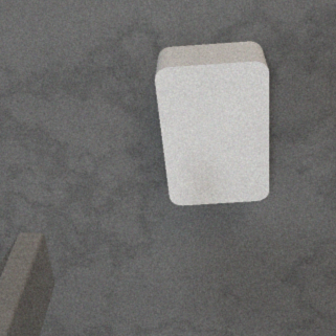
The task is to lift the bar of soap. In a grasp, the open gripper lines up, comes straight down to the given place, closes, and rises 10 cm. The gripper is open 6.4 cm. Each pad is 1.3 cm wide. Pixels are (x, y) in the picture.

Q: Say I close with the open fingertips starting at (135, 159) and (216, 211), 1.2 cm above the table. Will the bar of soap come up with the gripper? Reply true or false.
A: false
